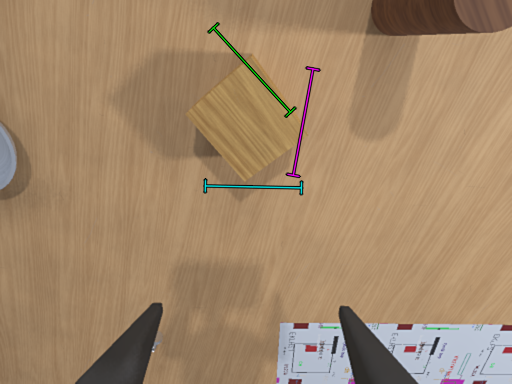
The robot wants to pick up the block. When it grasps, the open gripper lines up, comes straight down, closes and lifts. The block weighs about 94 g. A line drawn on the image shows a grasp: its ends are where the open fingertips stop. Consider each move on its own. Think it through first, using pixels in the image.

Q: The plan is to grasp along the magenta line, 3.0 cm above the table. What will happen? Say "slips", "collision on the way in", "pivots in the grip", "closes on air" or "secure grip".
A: Open fingertips: (293, 175) and (313, 69)
Way in: clear.
The fingers overlap it by 2.3 cm from their tips.
They meet a corner or a slope.
That's too steep for friction to hold.
Answer: slips

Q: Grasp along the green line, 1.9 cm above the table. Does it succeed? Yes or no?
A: Open fingertips: (213, 27) and (290, 112)
Way in: a finger hits the block at (293, 127).
Answer: No
